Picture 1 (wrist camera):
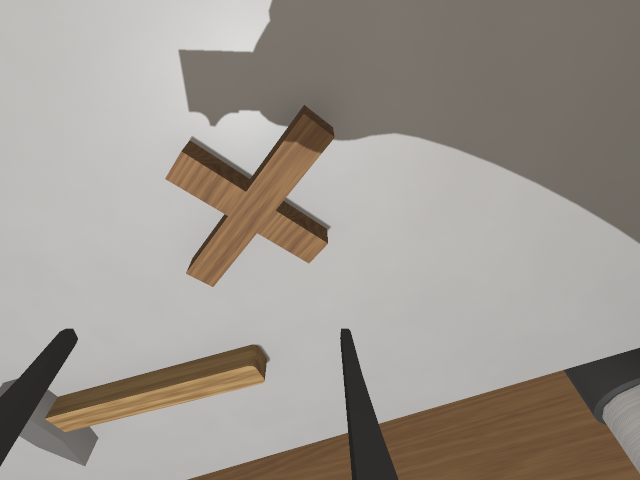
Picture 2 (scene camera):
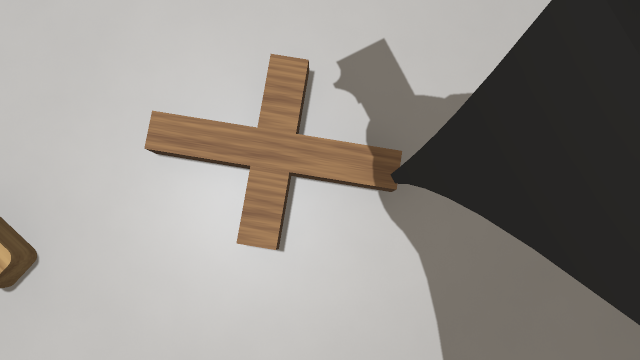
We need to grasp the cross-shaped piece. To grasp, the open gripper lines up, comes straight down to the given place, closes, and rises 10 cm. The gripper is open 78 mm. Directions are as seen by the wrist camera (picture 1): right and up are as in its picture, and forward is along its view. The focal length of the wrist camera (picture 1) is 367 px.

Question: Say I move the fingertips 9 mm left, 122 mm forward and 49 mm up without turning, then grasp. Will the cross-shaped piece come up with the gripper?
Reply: Yes.
